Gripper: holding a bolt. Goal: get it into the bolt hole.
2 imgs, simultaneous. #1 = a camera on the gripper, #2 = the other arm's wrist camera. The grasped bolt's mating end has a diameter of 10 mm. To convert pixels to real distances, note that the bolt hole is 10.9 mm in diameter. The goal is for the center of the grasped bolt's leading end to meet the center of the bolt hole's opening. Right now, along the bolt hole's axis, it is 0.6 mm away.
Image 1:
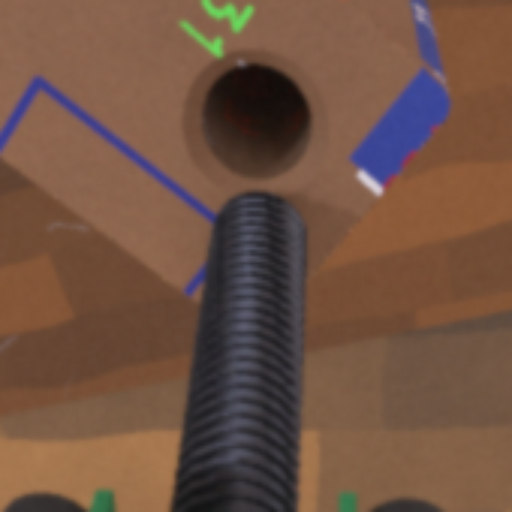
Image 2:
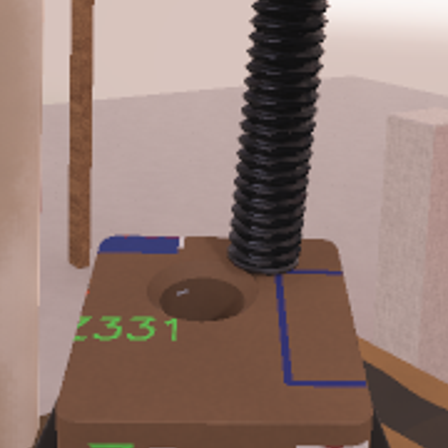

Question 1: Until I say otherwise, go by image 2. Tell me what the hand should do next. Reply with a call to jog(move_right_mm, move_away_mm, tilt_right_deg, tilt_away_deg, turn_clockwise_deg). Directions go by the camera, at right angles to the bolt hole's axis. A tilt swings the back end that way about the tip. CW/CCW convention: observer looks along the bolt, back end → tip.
jog(-7.8, -6.6, -4, -4, 0)
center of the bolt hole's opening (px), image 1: (255, 128)
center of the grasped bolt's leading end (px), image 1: (259, 234)
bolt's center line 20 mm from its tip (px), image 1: (250, 339)
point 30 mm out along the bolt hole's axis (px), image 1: (231, 250)
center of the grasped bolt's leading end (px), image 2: (262, 259)
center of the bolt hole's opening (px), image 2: (202, 289)
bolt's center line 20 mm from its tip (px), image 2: (278, 118)
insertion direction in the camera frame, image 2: [-0.03, 0.95, 0.32]
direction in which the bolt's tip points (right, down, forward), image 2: [-0.10, 0.96, 0.25]
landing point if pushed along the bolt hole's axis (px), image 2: (262, 263)
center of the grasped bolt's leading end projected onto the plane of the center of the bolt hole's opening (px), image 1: (260, 232)
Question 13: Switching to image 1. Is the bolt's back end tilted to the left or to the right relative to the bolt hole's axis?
right
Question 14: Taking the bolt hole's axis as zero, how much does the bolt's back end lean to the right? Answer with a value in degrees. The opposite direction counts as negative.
2
